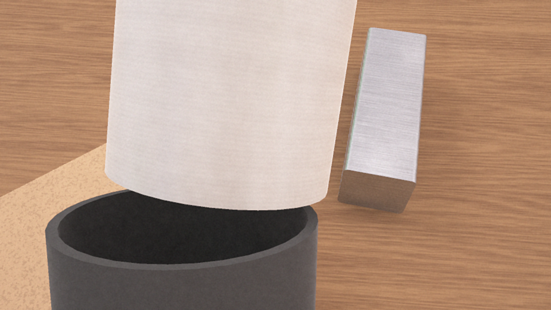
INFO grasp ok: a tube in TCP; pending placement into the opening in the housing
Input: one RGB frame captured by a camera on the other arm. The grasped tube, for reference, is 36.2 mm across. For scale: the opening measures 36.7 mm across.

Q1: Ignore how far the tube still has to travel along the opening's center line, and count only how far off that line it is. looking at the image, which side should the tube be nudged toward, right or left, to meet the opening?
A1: left

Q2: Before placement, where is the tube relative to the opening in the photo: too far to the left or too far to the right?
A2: It's too far to the right.

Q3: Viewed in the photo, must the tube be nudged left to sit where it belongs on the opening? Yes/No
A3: Yes

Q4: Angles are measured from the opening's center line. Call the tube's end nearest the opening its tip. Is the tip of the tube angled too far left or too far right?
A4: Too far left

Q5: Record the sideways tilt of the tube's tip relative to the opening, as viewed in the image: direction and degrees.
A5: Left, 7°

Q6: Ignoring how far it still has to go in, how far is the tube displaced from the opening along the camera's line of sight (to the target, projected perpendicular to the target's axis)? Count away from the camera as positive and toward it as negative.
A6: +6.3 mm

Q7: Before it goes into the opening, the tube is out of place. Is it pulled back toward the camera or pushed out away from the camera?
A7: Pushed out

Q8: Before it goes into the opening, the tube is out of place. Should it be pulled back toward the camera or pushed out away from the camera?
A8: Pulled back
